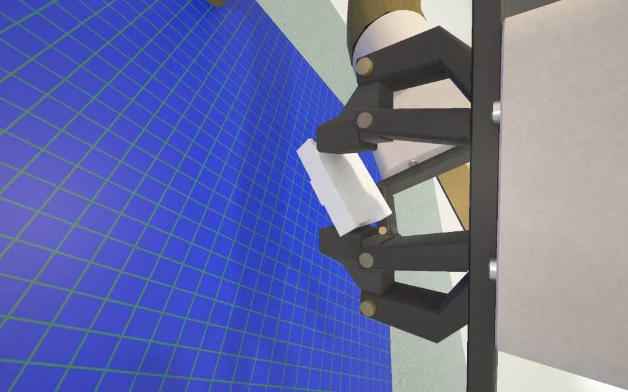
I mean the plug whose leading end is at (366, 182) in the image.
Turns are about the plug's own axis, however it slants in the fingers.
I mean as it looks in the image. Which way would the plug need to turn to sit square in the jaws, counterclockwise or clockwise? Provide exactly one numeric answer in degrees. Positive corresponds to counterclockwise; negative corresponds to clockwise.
-32
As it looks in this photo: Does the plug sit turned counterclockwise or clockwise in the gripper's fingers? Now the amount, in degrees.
Counterclockwise, 32°
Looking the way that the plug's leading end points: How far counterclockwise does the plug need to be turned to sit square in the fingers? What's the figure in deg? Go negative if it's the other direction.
-32
